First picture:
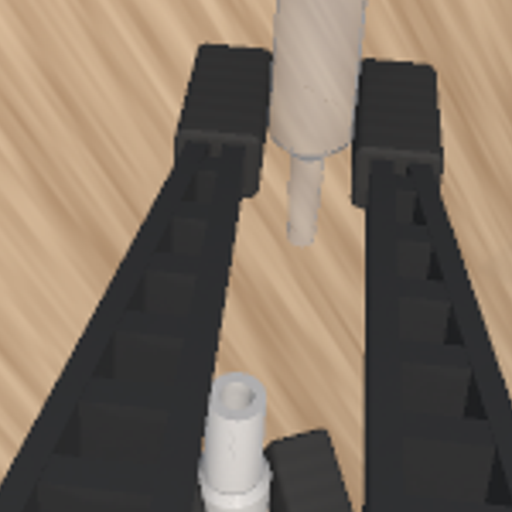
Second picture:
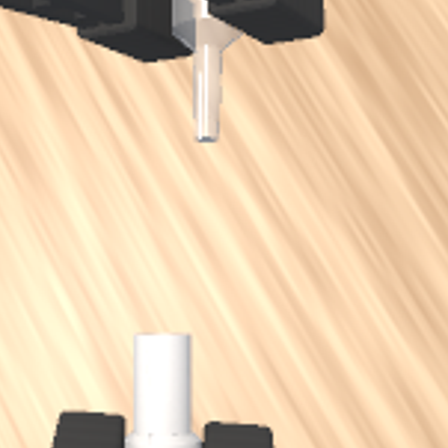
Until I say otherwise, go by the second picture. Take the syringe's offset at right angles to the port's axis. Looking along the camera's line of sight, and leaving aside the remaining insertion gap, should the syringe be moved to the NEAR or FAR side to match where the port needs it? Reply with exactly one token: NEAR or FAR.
FAR

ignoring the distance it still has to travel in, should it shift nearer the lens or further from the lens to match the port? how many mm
further from the lens, 2.6 mm

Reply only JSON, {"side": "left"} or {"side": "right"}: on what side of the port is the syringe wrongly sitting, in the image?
{"side": "right"}
